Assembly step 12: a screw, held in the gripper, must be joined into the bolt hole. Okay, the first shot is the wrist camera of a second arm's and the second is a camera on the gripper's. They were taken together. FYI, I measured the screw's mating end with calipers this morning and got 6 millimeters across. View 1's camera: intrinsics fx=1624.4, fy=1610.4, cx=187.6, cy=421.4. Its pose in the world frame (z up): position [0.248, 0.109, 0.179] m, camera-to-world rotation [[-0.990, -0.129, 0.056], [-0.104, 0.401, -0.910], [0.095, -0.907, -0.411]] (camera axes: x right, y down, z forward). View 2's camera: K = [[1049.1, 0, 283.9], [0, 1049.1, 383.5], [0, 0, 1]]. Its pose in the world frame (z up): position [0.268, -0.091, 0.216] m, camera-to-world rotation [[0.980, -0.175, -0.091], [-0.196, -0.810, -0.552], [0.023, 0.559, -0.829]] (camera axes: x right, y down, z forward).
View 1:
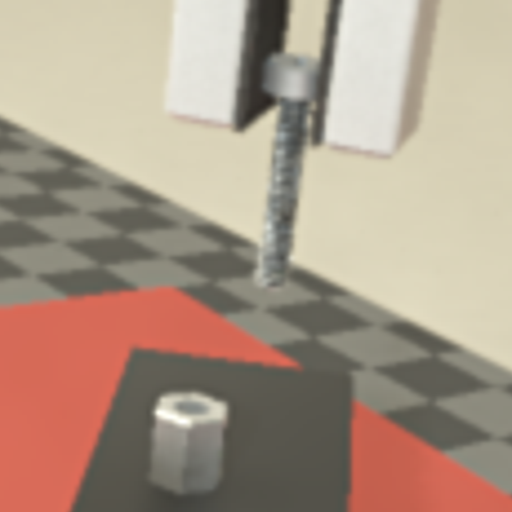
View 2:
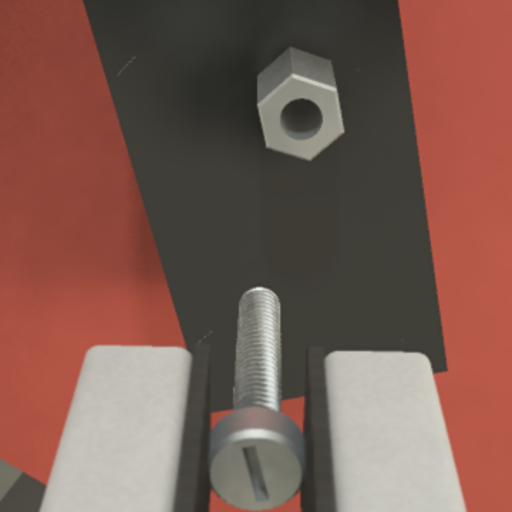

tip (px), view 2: (259, 304)
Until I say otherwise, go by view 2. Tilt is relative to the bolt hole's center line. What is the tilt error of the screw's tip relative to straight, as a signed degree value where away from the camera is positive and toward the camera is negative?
+1.6°
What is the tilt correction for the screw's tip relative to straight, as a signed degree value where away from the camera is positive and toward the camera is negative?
-1.6°
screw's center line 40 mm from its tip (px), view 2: (255, 474)
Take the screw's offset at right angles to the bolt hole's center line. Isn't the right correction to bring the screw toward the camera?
Yes
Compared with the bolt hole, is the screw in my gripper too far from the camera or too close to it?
It's too far from the camera.
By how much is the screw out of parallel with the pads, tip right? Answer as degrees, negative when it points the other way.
0.0
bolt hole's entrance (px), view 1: (192, 407)
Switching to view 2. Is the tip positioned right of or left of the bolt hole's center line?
left
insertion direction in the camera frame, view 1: [-0.10, 0.91, 0.41]
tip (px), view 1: (271, 284)
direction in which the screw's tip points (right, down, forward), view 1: [-0.10, 0.89, 0.44]
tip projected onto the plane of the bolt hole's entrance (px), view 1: (260, 373)
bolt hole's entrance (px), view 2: (301, 119)
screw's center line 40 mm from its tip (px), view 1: (300, 61)
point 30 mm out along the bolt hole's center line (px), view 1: (210, 241)
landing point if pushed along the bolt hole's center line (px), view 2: (259, 250)
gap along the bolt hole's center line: 17 mm
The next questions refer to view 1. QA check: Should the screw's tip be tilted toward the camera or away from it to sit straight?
The tip should be tilted 1.7° toward the camera.
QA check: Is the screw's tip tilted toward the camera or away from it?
The tip is tilted 1.7° away from the camera.
